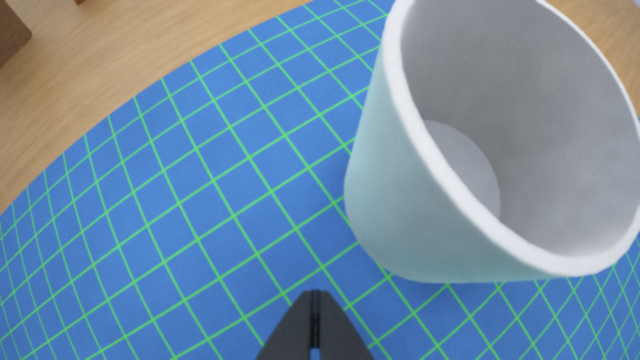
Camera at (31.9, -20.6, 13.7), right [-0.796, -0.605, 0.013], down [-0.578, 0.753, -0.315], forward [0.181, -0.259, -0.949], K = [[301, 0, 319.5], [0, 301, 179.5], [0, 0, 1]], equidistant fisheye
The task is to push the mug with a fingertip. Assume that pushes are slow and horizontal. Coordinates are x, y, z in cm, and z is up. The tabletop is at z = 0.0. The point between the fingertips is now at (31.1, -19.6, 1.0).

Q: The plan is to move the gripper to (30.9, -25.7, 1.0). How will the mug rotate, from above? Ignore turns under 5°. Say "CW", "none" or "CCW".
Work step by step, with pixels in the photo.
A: The push goes from (315, 307) to (401, 197).
In the photo, it goes mostly up.
The center of mass is at (477, 166). Projected to the push's height, it's at (448, 188).
The push's line passes left of the center of mass.
Pushing up, left of the center of mass, turns it clockwise.
Answer: CW

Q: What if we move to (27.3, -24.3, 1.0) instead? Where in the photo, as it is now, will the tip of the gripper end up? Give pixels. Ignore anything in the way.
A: (448, 266)
